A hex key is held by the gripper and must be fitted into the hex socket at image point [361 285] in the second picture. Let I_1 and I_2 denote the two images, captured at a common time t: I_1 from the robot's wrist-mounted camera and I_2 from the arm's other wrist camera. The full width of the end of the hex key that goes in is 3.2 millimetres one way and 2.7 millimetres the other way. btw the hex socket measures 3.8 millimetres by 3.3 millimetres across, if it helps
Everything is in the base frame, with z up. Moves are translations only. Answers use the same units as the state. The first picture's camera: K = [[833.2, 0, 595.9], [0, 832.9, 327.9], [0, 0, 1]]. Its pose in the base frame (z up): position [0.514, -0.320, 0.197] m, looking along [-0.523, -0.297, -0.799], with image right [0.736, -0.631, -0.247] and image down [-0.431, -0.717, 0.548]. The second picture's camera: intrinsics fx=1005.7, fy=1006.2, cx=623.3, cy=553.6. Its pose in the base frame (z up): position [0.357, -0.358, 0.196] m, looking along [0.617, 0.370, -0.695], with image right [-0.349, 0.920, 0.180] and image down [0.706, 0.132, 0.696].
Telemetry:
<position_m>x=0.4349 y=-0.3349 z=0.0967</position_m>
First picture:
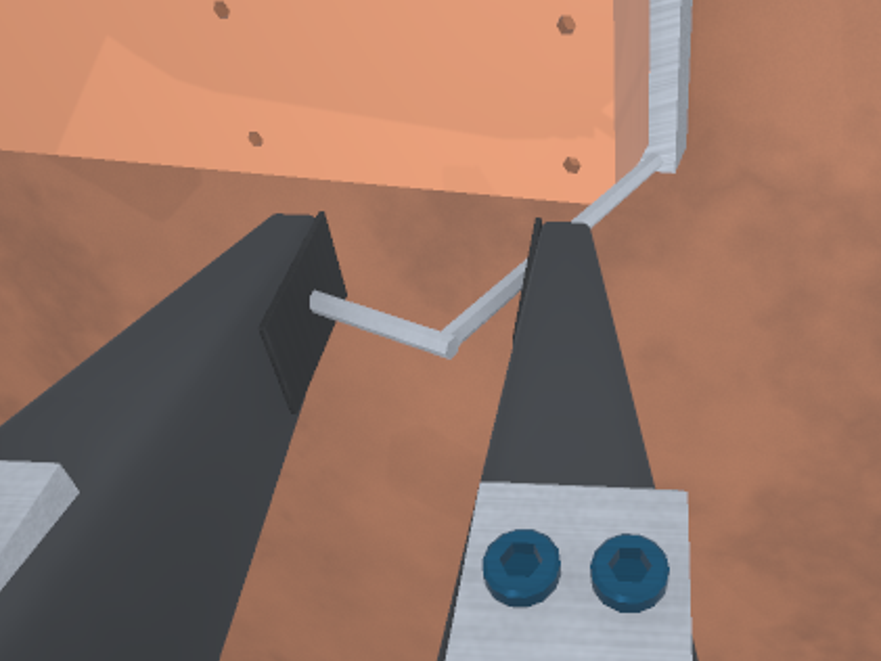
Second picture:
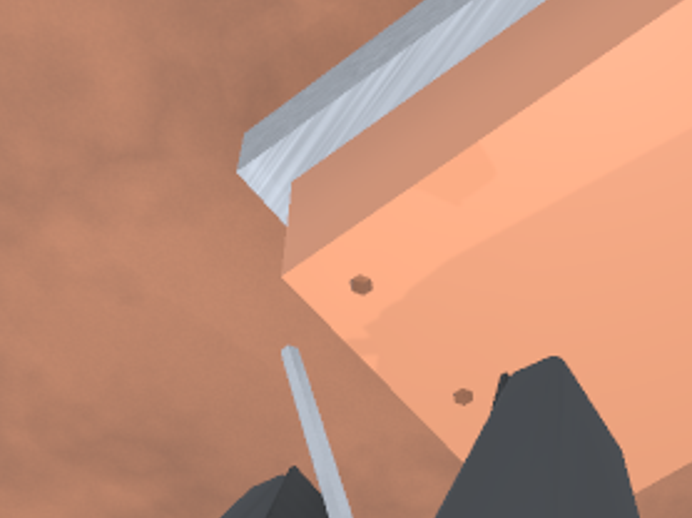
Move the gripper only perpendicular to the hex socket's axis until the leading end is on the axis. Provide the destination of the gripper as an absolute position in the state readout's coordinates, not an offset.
x=0.4202 y=-0.3263 z=0.0967
